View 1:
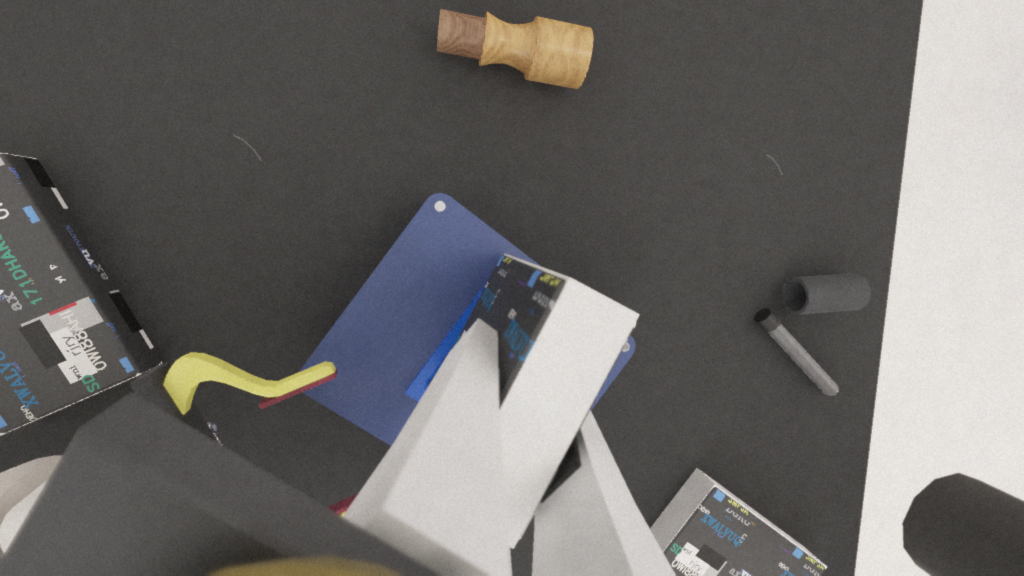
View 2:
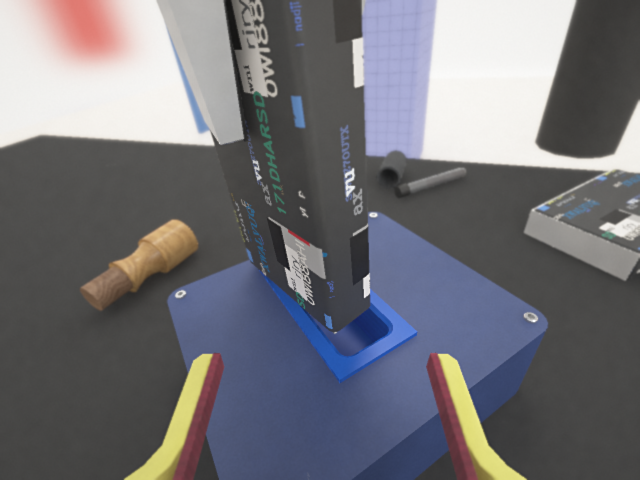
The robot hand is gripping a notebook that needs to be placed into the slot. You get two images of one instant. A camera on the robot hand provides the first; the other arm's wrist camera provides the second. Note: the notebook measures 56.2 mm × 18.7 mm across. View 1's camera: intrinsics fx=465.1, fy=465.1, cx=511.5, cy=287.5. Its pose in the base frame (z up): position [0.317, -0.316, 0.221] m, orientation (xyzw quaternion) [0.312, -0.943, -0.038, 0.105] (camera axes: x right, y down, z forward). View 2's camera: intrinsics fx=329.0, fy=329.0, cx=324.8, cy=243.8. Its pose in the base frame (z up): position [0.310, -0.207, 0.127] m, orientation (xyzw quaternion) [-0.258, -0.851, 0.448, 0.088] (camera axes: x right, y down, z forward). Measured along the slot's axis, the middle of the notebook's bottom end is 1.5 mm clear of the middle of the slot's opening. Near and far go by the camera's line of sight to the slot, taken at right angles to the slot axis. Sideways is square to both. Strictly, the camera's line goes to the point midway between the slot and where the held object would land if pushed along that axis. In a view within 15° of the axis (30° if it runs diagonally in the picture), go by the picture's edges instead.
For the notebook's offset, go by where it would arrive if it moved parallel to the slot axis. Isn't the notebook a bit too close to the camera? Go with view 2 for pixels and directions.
No
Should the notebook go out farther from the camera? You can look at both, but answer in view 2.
No
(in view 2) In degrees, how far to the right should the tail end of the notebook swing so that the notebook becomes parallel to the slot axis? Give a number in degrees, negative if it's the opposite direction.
1
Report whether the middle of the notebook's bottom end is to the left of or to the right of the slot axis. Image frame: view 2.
left
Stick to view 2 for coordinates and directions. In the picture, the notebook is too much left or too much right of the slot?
Too much left
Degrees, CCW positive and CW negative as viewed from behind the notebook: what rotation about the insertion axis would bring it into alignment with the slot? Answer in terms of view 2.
-9°
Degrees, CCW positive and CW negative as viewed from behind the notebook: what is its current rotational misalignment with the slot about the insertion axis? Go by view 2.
9°
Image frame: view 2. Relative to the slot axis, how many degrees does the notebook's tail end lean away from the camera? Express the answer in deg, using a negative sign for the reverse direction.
-1
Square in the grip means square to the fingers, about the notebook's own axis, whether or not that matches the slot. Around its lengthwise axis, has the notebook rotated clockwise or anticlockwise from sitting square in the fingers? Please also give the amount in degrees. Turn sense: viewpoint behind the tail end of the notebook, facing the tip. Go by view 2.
10° anticlockwise
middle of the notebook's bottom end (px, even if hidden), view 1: (490, 325)
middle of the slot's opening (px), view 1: (486, 345)
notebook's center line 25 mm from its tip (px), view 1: (497, 340)
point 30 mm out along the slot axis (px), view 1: (496, 368)
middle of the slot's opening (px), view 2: (324, 291)
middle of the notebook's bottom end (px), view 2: (304, 281)
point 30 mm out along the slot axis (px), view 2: (316, 225)
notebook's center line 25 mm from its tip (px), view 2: (294, 229)
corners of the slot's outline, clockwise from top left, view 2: (271, 263), (309, 247), (393, 328), (344, 357)
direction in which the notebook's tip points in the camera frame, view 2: [0.10, 0.80, 0.59]
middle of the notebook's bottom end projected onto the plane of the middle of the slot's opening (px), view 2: (304, 284)
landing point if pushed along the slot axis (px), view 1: (489, 324)
